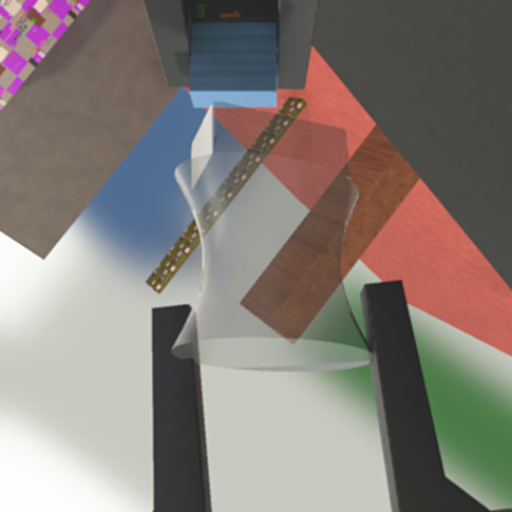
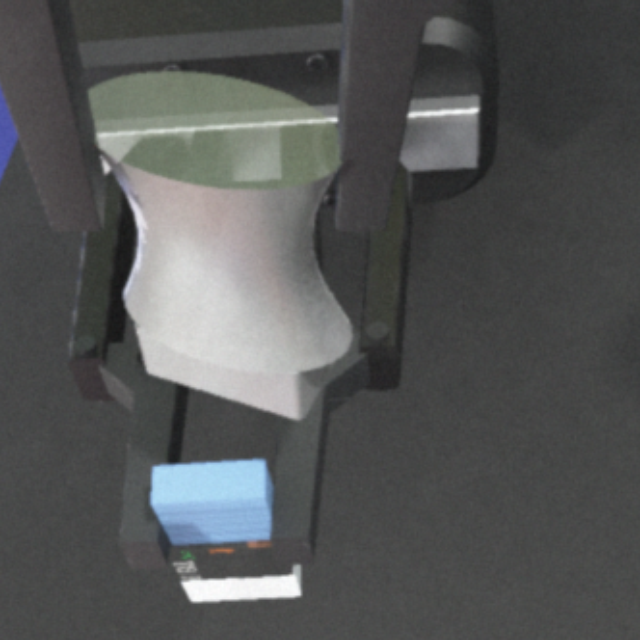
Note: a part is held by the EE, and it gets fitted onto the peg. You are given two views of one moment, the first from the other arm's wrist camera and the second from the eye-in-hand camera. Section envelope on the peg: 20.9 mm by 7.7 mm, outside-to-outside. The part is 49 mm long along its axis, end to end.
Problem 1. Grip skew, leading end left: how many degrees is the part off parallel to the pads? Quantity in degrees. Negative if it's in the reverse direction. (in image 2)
-4

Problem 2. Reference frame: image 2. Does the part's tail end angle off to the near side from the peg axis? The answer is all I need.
No

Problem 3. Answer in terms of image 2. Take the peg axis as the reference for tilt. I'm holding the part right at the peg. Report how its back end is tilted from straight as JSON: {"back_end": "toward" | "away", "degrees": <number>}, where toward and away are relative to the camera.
{"back_end": "away", "degrees": 7}

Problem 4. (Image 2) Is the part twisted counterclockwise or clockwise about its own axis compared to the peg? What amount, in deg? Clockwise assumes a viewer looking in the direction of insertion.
Clockwise, 24 degrees

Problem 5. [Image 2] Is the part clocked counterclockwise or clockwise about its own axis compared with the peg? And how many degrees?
Clockwise, 24 degrees

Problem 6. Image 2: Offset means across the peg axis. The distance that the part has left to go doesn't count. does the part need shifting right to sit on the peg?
no

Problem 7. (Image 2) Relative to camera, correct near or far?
Near

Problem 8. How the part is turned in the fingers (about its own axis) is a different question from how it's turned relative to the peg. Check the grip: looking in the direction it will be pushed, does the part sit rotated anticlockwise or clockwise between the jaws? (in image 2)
It sits rotated clockwise between the jaws.

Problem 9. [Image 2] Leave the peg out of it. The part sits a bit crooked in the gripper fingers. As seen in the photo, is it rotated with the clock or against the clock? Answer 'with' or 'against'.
with
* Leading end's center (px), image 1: [268, 137]
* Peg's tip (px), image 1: [234, 99]
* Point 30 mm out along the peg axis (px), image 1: [231, 215]
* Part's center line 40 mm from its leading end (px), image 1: [276, 311]
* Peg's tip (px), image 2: [208, 481]
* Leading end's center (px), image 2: [243, 362]
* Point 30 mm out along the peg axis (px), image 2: [173, 397]
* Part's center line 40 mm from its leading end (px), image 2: [215, 179]
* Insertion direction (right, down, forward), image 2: [0.10, 0.42, 0.90]
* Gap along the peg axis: 17 mm
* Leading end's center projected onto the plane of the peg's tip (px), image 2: [257, 411]
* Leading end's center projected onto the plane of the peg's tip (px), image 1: [269, 66]
